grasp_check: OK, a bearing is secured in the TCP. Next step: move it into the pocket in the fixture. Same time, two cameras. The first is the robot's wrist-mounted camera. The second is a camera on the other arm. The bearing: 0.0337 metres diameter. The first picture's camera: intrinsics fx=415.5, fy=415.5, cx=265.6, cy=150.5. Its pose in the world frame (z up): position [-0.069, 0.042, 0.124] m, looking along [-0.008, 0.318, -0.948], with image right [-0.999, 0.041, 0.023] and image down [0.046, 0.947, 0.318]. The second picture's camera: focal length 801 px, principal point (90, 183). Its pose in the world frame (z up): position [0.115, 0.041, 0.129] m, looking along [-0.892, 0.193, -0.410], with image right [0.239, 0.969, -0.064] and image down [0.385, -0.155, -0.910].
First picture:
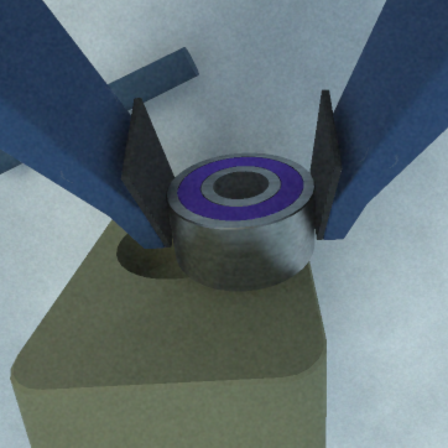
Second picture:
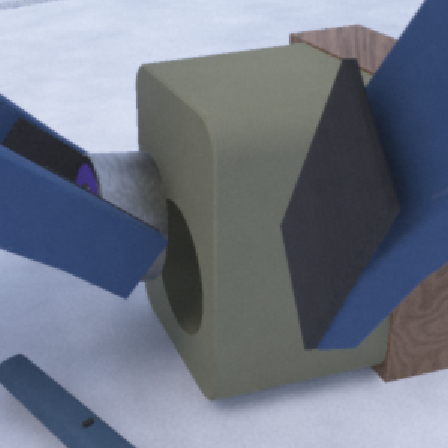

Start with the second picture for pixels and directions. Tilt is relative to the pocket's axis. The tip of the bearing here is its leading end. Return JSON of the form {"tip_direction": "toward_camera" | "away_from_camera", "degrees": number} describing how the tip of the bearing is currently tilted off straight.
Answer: {"tip_direction": "away_from_camera", "degrees": 3}
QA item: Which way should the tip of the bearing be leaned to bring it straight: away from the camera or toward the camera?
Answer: The tip should be leaned 3° toward the camera.
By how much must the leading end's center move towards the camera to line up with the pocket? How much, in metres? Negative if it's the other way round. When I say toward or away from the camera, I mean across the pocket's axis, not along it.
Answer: 0.0107
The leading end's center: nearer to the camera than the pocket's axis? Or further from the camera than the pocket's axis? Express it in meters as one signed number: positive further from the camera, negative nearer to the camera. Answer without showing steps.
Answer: 0.0107
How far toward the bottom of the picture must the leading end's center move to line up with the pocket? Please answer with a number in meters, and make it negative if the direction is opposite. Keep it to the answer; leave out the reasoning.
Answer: 0.0140
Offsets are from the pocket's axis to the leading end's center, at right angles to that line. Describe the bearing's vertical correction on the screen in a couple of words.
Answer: Move it down
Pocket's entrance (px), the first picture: (184, 239)
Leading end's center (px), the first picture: (245, 240)
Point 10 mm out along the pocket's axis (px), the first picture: (180, 204)
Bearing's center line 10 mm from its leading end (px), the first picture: (242, 206)
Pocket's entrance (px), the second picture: (178, 266)
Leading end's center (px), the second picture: (146, 215)
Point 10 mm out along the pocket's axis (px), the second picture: (139, 273)
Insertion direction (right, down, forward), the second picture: [0.97, -0.15, 0.19]
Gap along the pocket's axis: 0.0028 m
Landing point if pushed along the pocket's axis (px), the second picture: (156, 214)
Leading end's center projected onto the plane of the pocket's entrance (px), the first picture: (245, 251)
